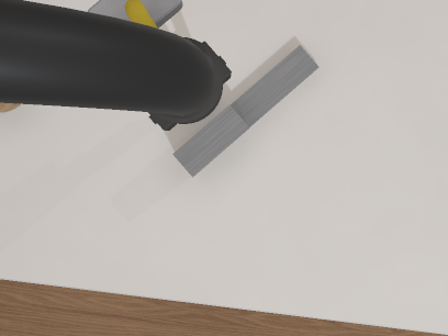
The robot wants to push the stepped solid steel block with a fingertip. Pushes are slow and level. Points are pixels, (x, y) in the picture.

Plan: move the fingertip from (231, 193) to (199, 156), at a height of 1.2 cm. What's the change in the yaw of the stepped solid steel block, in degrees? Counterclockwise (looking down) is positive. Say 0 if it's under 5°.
-13
